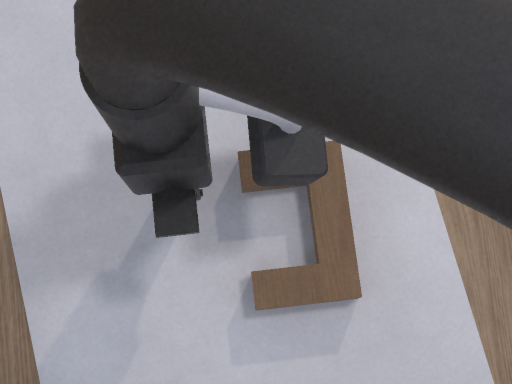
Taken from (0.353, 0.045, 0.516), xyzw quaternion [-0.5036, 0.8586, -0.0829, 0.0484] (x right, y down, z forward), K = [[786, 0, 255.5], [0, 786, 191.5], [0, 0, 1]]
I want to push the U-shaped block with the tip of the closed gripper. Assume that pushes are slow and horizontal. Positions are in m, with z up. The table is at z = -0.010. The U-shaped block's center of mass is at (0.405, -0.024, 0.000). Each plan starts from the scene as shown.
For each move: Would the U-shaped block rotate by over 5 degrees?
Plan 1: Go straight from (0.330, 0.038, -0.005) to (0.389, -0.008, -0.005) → No
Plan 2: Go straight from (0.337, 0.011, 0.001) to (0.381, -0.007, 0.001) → No
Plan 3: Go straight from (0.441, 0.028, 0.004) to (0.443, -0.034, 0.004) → Yes
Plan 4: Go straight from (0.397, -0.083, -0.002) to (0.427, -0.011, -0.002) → Yes
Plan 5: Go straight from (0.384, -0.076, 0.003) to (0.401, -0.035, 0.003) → No
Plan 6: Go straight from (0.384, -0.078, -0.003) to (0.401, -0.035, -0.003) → No
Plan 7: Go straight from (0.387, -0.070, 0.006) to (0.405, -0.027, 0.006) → No
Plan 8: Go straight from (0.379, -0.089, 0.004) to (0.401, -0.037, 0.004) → No
